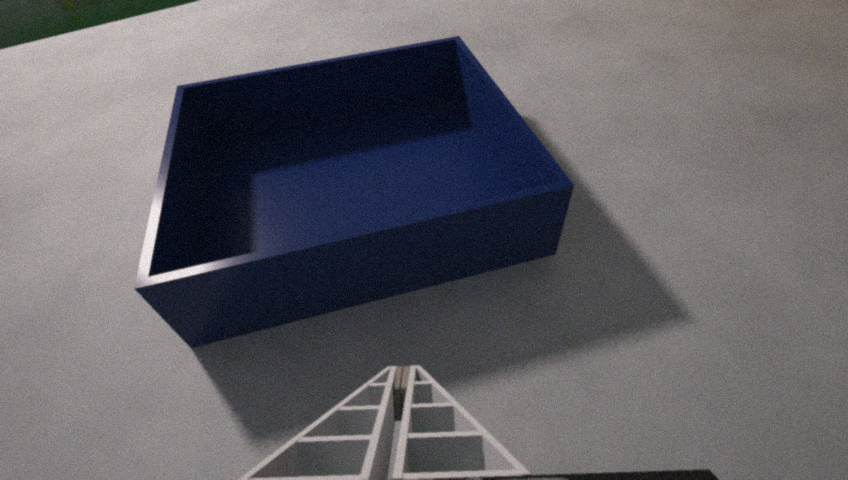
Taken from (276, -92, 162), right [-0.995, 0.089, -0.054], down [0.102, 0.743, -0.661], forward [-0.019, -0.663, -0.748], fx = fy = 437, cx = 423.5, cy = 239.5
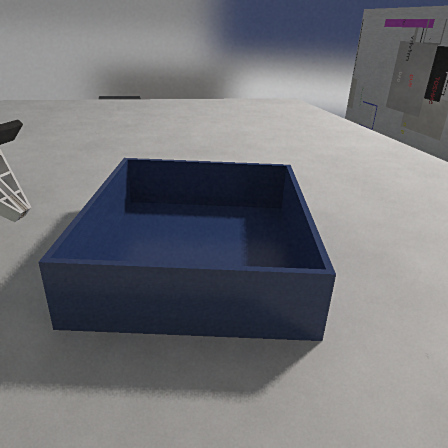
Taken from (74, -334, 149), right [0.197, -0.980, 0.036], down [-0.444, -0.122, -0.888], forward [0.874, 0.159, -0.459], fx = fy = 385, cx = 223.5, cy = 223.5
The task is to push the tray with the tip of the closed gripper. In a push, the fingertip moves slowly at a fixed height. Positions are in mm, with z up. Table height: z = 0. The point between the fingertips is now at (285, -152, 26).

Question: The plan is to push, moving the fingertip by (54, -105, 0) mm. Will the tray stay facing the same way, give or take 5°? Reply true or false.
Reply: false

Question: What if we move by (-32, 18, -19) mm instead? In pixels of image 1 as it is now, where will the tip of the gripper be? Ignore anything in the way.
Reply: (507, 446)

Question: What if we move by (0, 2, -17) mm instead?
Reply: (408, 405)

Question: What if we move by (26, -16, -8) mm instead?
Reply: (332, 357)
